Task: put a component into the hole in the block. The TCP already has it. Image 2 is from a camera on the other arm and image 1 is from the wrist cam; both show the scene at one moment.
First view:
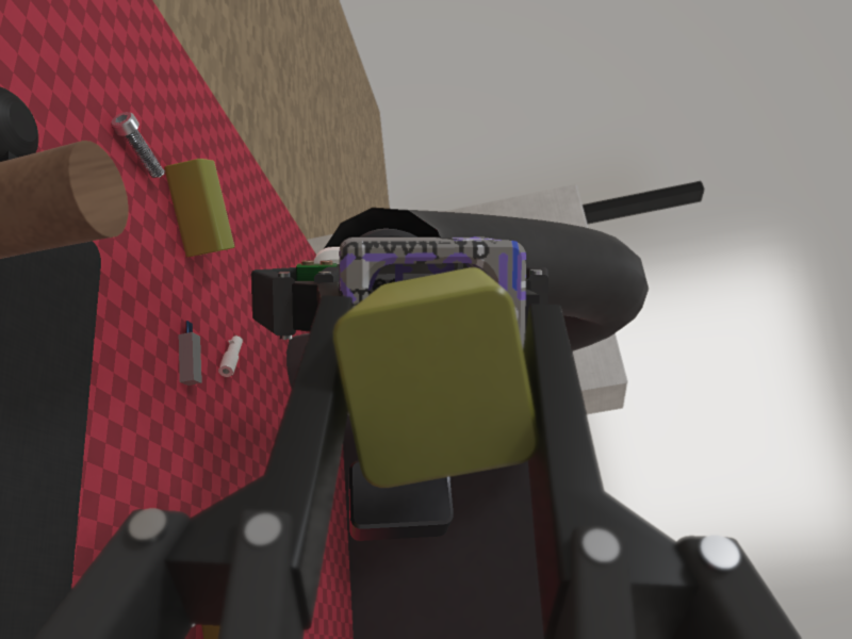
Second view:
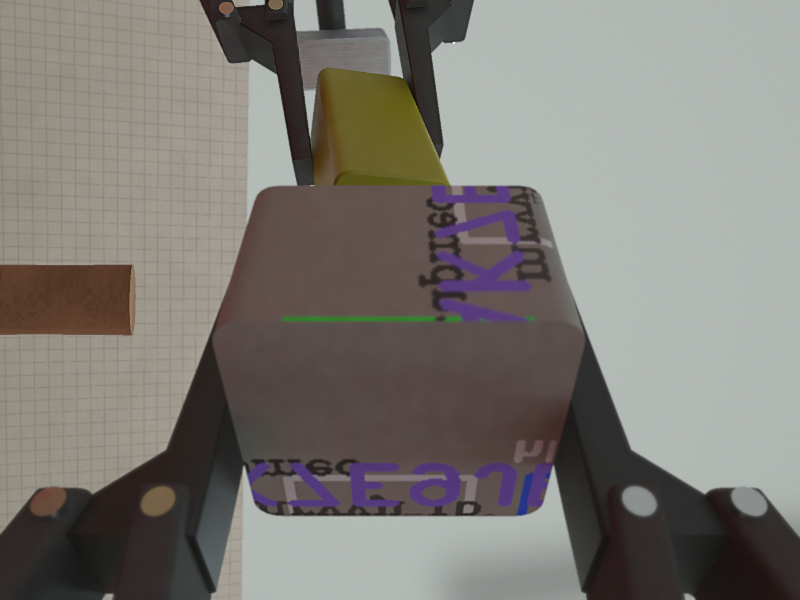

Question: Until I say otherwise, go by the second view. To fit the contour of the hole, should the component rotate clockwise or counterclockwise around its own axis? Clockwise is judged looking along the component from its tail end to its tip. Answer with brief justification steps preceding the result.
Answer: Across its tip, its midline runs from (330, 223) to (439, 231)
Matched to the hole, that would run from (330, 232) to (441, 222)
So it's rolled about 11° counterclockwise
Answer: Clockwise

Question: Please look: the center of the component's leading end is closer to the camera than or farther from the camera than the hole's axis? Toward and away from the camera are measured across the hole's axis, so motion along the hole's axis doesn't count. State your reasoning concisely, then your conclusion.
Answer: Tip at (386, 227), hole at (393, 291)
Gap along the axis ≈ 27.8 mm
Pushed straight in, it lands at (384, 300)
Its miss has a component of 9.7 px farther from the camera
Scale that way ≈ 3.45 px/mm
Offset = 9.7 / 3.45 = 2.8 mm
Answer: Farther

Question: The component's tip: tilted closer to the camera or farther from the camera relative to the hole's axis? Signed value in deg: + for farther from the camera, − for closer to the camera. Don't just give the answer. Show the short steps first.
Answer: Tip at (386, 227)
50 mm back along its center line: (363, 138)
If it were straight, that would be at (388, 133)
The difference has a component of 4.4 px farther from the camera
At about 2.93 px/mm, that's 4.4 / 2.93 = 1.5 mm
Its tail end leans asin(1.5 / 50) = 2° that way, so its tip points closer to the camera
Answer: -2

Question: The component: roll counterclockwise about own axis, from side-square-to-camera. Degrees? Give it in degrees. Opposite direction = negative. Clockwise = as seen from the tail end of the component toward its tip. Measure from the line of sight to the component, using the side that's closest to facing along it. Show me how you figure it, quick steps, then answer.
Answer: Across its tip, its midline runs from (330, 223) to (439, 231)
Square to the camera, that would run from (332, 241) to (440, 213)
So it's rolled about 22° counterclockwise
Answer: 22

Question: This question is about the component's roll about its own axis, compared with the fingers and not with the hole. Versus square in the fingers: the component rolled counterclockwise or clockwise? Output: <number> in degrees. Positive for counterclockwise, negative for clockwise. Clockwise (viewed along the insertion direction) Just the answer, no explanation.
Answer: 13

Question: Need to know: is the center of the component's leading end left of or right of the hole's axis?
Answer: Left

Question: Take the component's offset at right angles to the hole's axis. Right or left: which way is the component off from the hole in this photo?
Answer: It's off to the left.

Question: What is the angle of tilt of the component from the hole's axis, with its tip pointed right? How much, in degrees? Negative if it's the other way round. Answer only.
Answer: 9
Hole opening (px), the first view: (431, 326)
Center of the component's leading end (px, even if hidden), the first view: (438, 332)
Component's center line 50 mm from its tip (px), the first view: (437, 368)
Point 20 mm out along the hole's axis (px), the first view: (441, 337)
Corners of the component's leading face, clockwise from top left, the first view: (374, 288), (482, 267), (502, 375), (396, 395)
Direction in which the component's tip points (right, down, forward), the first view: [0.03, -0.10, 0.99]
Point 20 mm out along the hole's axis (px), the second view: (393, 236)
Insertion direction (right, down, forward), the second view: [0.00, 0.65, -0.76]
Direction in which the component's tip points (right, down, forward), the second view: [0.15, 0.62, -0.77]
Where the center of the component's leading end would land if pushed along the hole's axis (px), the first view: (424, 317)
